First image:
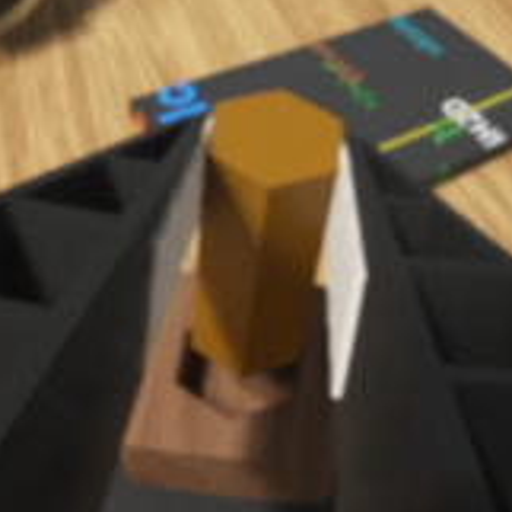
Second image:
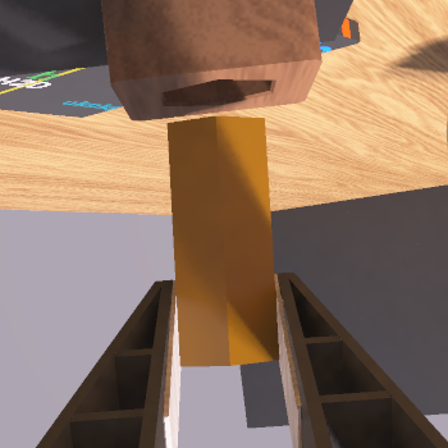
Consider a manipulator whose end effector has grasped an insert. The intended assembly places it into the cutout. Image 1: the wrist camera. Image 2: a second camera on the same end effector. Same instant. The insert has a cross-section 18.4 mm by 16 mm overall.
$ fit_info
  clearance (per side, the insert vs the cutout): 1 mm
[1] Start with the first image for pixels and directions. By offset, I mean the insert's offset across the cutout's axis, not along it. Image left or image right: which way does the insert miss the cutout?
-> Image right
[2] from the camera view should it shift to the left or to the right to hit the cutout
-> to the left
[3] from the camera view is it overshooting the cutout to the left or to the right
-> to the right
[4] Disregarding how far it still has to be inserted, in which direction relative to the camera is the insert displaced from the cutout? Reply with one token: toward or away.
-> away
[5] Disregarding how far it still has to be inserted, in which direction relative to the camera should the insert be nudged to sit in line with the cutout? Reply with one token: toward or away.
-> toward
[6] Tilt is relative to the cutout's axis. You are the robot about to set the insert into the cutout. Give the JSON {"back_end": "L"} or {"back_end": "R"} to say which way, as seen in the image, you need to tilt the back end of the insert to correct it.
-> {"back_end": "L"}
